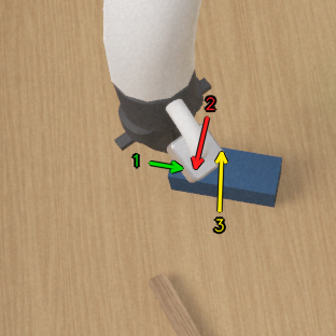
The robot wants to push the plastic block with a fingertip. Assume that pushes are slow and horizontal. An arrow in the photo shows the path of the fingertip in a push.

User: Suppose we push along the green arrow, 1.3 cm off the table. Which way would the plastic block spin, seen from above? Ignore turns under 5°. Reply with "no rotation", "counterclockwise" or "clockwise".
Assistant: no rotation
